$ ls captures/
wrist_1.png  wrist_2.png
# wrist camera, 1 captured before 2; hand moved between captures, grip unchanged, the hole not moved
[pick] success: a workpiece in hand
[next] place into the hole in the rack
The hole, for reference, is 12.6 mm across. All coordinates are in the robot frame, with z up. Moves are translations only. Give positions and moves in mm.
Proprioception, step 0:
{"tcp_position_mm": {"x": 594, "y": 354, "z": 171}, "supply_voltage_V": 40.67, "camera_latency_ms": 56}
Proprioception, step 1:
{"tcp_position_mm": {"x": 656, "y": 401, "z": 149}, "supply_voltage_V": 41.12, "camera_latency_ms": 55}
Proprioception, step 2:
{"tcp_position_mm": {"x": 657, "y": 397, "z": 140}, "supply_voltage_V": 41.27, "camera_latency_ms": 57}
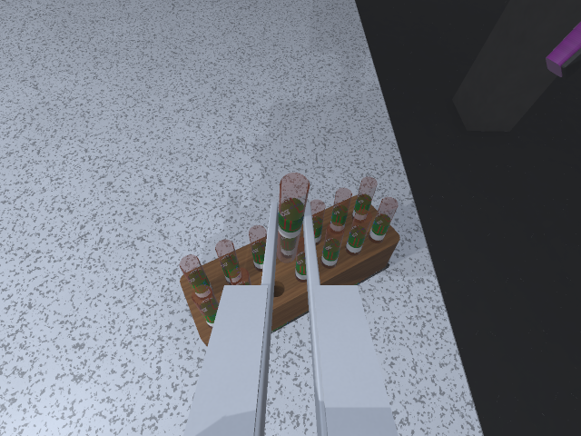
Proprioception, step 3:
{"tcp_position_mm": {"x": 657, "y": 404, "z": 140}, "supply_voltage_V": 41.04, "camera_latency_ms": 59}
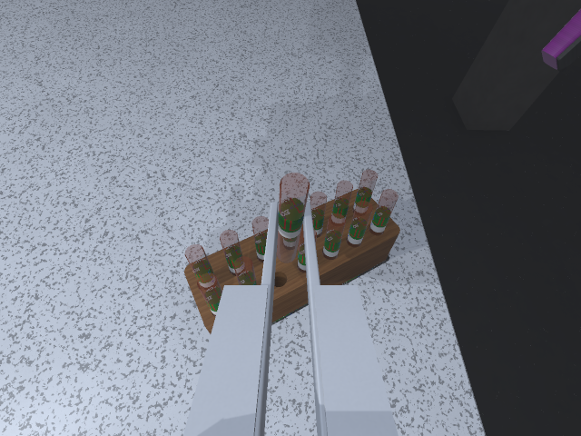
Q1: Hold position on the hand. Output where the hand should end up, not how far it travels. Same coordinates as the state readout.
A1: {"x": 657, "y": 404, "z": 140}
